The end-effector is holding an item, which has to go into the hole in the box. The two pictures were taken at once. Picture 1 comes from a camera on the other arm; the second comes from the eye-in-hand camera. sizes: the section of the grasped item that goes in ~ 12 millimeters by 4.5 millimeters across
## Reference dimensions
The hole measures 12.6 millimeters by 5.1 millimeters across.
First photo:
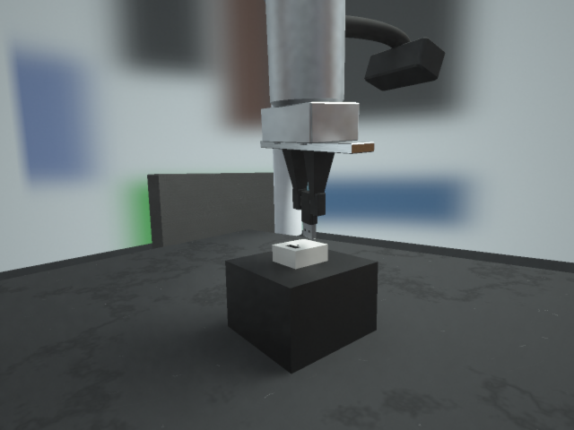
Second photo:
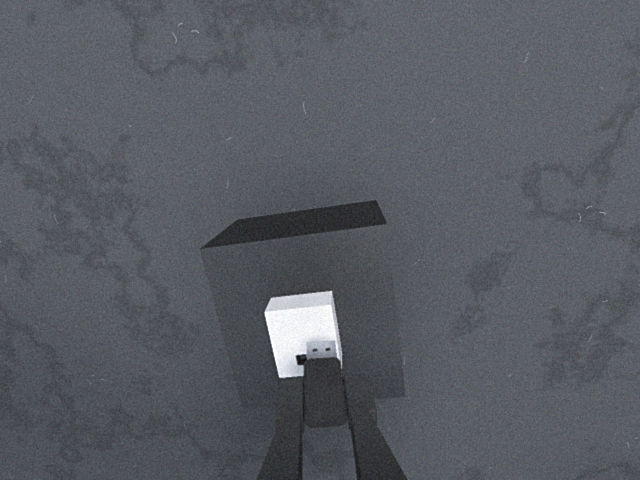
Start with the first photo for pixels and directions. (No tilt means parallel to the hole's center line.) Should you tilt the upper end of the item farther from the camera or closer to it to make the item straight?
farther
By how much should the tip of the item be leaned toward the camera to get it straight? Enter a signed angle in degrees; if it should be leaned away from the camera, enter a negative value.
7.8°
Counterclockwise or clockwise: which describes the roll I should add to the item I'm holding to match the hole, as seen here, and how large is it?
Counterclockwise, 6.1°.
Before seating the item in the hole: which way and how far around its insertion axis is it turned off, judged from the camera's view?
clockwise 6.1°
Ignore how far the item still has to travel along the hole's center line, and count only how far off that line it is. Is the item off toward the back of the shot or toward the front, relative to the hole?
Toward the back
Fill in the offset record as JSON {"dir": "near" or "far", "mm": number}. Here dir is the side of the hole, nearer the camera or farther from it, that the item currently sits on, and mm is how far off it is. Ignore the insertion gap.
{"dir": "far", "mm": 2.1}
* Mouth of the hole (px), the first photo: (292, 246)
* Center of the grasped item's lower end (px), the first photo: (309, 236)
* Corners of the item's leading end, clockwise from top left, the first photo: (302, 235), (307, 234), (316, 238), (311, 239)
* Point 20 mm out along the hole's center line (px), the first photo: (292, 221)
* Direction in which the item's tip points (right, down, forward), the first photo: [0.03, 0.96, 0.26]
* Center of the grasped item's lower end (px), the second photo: (321, 345)
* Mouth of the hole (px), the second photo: (310, 359)
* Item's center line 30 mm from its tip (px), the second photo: (324, 402)
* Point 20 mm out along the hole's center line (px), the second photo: (305, 390)
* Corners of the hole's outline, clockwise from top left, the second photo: (296, 355), (323, 353), (325, 362), (298, 365)
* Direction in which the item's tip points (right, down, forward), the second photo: [-0.04, -0.37, 0.93]
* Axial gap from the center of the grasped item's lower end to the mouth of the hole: 7.3 mm
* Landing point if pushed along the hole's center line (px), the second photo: (322, 335)
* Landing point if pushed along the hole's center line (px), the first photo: (309, 245)
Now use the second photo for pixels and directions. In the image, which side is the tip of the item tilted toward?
Left
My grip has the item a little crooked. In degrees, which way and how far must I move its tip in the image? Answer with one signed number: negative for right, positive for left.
-6.8°
